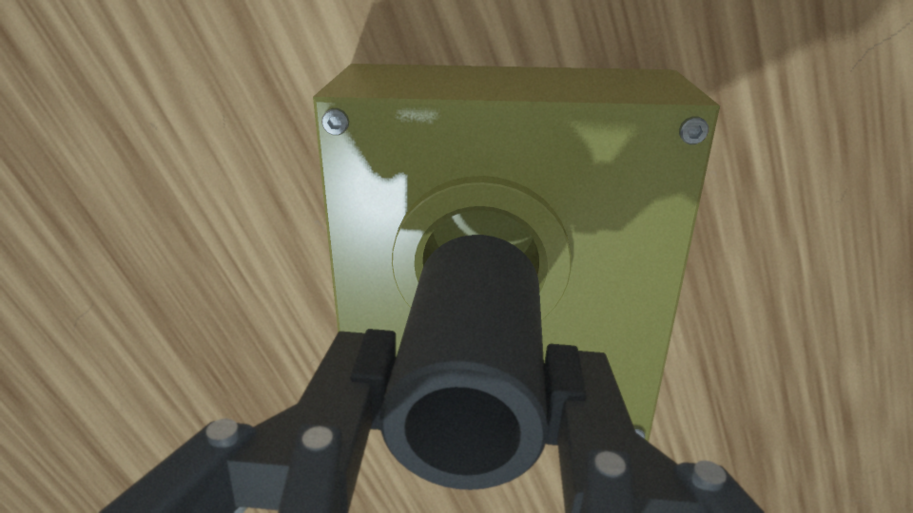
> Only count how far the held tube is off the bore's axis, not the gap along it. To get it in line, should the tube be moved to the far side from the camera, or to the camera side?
To the camera side, 2.5 mm.

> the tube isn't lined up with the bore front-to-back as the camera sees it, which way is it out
back, away from the camera

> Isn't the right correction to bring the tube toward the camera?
Yes
